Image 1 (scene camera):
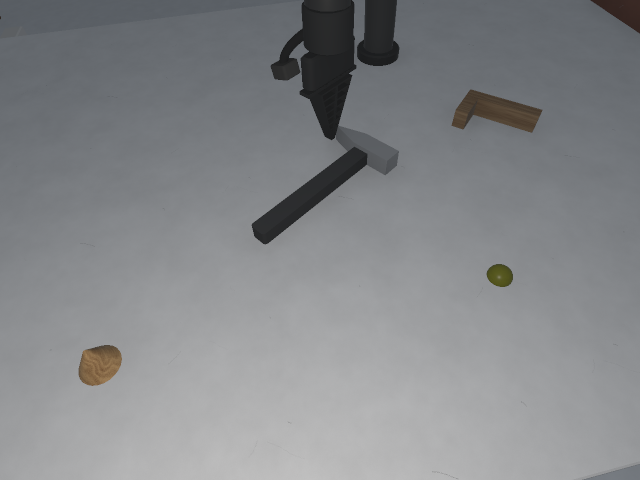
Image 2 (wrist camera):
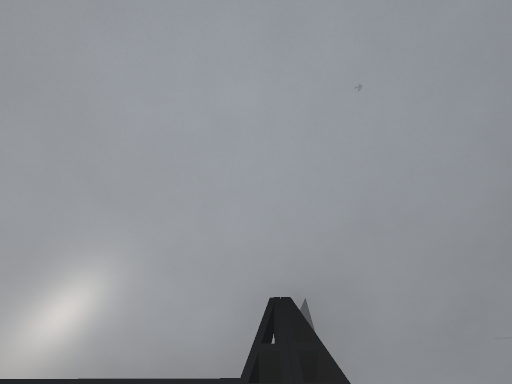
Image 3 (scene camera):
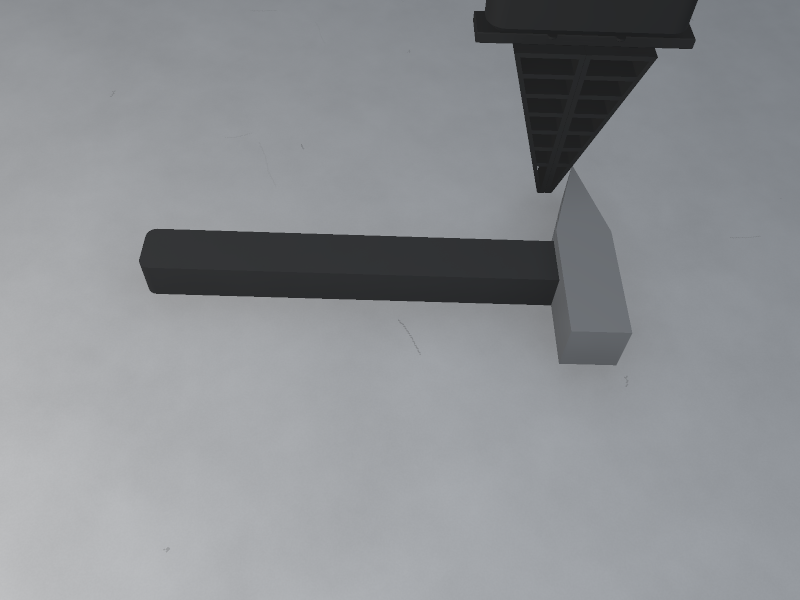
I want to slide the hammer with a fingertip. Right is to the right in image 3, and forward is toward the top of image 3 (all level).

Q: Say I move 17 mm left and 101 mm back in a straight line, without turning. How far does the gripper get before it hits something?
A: About 12 mm
